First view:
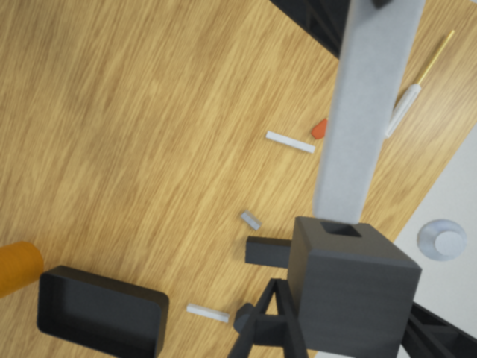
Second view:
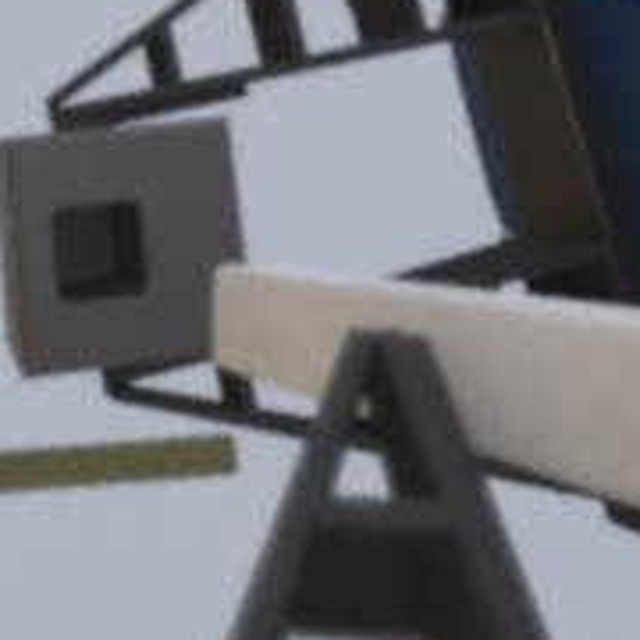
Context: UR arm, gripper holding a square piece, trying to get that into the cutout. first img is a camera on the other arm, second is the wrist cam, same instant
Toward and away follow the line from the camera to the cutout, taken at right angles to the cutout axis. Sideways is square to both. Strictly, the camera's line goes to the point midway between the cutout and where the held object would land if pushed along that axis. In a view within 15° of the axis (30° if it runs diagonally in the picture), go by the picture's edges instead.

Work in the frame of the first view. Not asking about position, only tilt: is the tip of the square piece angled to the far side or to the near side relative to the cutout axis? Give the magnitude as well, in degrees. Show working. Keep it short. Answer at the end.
If it were straight, the square piece would be seen about 74° from end-on
It's seen about 64° from end-on
Its rear end leans 74 - 64 = 10° to the near side, so its tip points to the far side
So: far side, 10°
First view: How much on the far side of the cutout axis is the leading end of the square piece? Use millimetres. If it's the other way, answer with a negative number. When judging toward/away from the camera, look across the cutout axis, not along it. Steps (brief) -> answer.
Tip at (333, 211), cutout at (339, 228)
Gap along the axis ≈ 8.5 mm
Pushed straight in, it lands at (326, 247)
Its miss has a component of 20.7 px to the near side
Scale that way ≈ 1.47 px/mm
Offset = 20.7 / 1.47 = 14.1 mm
So: -14.1
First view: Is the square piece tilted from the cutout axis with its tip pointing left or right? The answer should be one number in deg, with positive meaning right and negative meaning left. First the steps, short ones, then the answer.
Tip at (333, 211)
30 mm back along its center line: (371, 51)
If it were straight, that would be at (359, 60)
The difference has a component of 10.6 px right
At about 6.51 px/mm, that's 10.6 / 6.51 = 1.6 mm
Its rear end leans asin(1.6 / 30) = 3° that way, so its tip points left
So: -3
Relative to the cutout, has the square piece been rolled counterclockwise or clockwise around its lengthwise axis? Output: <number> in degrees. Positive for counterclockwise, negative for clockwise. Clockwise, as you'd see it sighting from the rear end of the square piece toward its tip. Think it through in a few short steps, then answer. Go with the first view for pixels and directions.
Across its tip, its midline runs from (311, 208) to (355, 215)
Matched to the cutout, that would run from (312, 209) to (354, 213)
So it's rolled about 9° clockwise
So: -9
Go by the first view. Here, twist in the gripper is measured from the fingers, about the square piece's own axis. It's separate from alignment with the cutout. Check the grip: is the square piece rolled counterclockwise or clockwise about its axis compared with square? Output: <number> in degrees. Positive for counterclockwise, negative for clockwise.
0
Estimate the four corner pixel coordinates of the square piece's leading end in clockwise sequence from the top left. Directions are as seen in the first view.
(311, 199), (351, 206), (359, 226), (311, 217)
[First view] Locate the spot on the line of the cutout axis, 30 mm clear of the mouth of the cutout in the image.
(360, 116)
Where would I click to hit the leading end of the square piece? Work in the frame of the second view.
(255, 316)
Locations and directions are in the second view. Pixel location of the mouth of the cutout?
(99, 251)
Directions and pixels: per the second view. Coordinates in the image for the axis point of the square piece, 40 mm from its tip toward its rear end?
(585, 388)
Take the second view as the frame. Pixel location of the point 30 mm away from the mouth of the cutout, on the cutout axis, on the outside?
(162, 275)
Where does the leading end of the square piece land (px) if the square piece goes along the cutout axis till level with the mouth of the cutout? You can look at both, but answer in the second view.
(230, 306)
